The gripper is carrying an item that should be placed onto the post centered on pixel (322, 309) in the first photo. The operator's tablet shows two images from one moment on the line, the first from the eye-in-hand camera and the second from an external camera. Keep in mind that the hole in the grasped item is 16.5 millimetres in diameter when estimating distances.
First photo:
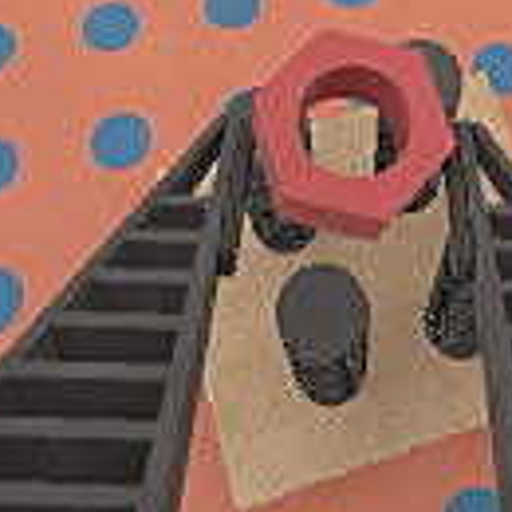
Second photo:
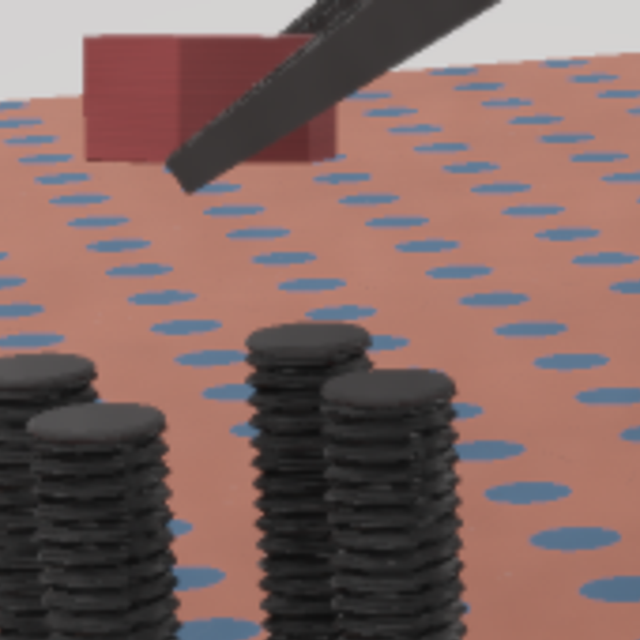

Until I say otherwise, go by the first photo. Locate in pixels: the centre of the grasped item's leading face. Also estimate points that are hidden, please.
(344, 148)

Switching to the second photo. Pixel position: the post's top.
(387, 382)

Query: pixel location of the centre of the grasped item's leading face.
(212, 159)

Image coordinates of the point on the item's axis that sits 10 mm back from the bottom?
(211, 68)

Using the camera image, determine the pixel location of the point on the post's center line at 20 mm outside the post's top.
(379, 206)

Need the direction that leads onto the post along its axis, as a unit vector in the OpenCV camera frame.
[0.04, 0.93, 0.37]

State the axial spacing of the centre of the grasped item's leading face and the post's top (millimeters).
25 mm

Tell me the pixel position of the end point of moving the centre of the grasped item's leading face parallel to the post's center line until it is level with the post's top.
(226, 382)

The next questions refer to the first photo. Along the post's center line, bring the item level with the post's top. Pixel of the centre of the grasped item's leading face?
(345, 199)

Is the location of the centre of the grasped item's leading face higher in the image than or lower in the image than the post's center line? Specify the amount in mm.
Higher, 19 mm

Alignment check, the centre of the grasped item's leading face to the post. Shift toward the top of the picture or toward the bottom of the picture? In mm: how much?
Down, 19 mm

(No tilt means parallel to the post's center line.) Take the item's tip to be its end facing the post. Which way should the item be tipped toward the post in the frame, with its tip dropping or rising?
dropping

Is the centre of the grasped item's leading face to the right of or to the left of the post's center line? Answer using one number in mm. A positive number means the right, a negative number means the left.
4

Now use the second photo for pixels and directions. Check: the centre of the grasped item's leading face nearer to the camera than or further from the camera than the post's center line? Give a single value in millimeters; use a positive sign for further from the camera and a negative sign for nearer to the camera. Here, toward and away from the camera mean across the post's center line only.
4

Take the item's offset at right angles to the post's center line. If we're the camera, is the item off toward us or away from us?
away from us
